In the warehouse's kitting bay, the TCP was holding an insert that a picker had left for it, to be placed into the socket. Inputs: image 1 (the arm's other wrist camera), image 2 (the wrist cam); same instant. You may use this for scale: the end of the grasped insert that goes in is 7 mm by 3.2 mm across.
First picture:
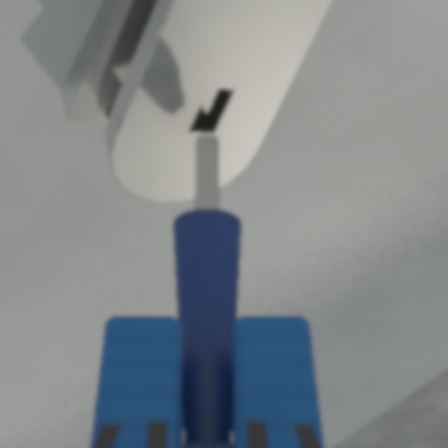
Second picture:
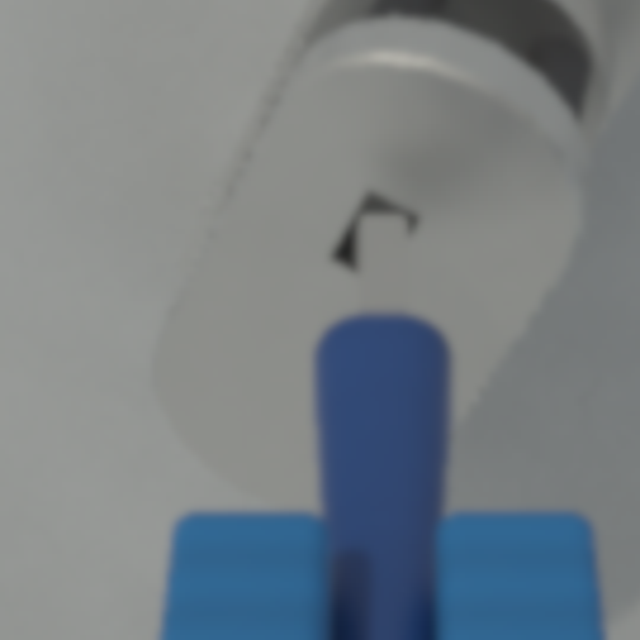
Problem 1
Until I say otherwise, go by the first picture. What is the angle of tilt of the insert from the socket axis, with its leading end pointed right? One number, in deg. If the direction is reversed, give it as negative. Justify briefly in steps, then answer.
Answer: Leading end at [207, 148]
30 mm back along its center line: [207, 408]
If it were straight, that would be at [285, 374]
The difference has a component of 87.5 px left
At about 9.81 px/mm, that's 87.5 / 9.81 = 8.9 mm
Its tail end leans asin(8.9 / 30) = 17° that way, so its leading end points right
Final answer: 17
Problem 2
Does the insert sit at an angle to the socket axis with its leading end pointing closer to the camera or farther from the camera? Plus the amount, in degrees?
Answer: closer, 4 degrees
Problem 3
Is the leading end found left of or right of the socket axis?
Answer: left
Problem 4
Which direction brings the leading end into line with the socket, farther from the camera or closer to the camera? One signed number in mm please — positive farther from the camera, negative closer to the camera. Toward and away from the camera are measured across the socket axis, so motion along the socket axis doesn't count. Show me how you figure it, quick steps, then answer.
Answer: The first picture: leading end at [207, 148], socket at [211, 110]
The second picture: leading end at [382, 252], socket at [374, 238]
Let g be the gap along the axis, d the offset away from the first picture's camera, and s the offset to the right in the first picture
s ≈ -2.4 mm
In the first picture it looks 4.3 mm out along the axis: 0.74 g + 0.68 d + 0.01 s = 4.3
In the second picture it looks 0.6 mm out along the axis: 0.76 g - 0.57 d + 0.32 s = 0.6
Solving: g = 3.6 mm, d = 2.4 mm
Final answer: -2.4
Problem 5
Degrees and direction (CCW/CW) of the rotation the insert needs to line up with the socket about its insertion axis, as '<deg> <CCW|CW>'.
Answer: 23 CW
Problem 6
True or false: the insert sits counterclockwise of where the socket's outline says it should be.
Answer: True.
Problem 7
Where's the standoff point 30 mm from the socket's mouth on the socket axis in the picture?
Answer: [289, 317]
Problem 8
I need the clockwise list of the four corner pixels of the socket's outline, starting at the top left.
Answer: [208, 86], [235, 89], [214, 134], [188, 131]
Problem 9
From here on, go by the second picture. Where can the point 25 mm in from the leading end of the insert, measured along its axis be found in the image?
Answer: [382, 583]
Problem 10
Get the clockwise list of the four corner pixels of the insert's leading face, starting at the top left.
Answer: [363, 215], [402, 215], [401, 288], [363, 288]
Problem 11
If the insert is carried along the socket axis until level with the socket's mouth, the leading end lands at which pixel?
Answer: [396, 211]
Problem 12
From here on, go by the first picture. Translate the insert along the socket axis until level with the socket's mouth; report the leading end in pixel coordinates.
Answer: [200, 129]
